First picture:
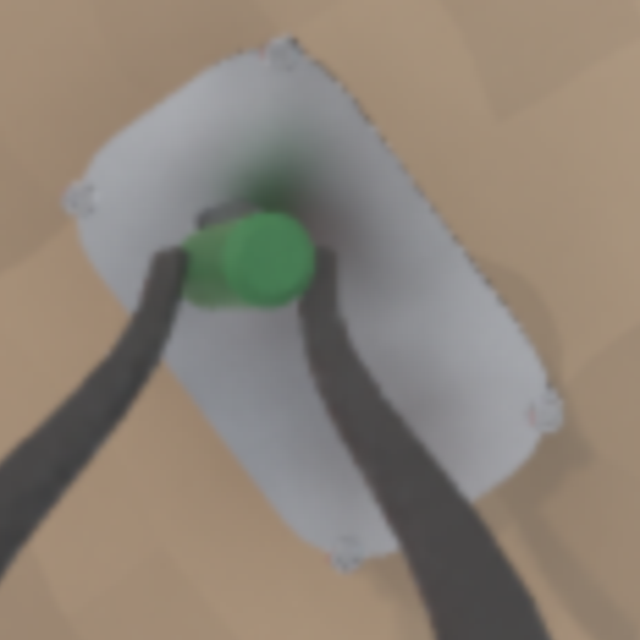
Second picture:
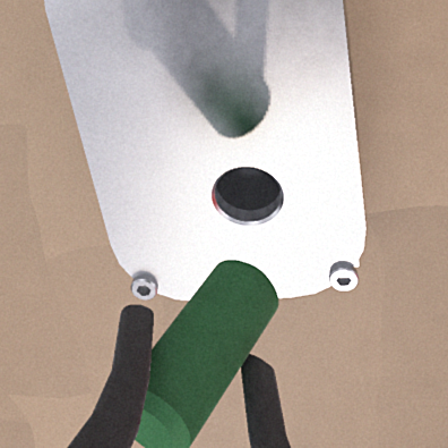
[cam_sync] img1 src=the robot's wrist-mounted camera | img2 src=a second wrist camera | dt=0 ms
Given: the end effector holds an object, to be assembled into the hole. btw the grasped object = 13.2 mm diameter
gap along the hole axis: 25.6 mm
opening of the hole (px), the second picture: (247, 197)
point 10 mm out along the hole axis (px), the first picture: (227, 251)
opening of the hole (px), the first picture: (231, 240)
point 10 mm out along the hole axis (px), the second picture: (245, 225)
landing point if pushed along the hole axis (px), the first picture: (222, 238)
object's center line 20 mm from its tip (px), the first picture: (243, 264)
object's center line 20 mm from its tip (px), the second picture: (195, 359)
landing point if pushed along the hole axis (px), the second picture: (253, 201)
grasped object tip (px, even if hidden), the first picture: (209, 269)
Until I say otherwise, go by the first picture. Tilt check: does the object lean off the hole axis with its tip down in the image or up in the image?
down
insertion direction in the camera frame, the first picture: [0.01, -0.06, 1.00]
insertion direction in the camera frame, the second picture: [0.18, -0.47, 0.86]
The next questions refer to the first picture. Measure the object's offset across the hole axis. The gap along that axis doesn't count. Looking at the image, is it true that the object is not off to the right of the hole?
Yes
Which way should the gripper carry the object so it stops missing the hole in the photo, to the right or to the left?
It should carry it to the right.
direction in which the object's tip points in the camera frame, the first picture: [-0.32, 0.18, 0.93]
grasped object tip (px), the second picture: (249, 282)
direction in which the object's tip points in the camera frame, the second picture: [0.55, -0.47, 0.69]
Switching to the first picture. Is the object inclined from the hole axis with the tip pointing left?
yes
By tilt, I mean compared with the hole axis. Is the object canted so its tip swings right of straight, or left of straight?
Left
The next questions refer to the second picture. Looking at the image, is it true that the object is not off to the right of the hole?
No
